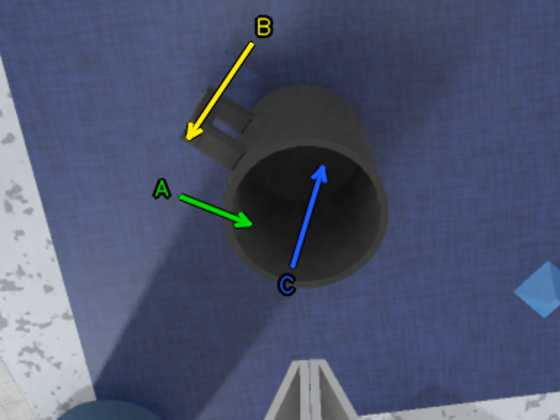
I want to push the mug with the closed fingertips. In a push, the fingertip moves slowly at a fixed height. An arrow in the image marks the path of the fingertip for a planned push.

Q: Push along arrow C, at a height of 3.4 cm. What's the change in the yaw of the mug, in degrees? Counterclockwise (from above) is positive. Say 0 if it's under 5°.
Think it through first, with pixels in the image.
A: The push goes from (292, 266) to (322, 167).
In the image, it goes mostly up.
The center of mass is at (294, 165).
The push's line passes right of the center of mass.
Pushing up, right of the center of mass, turns it counterclockwise.
Answer: 25
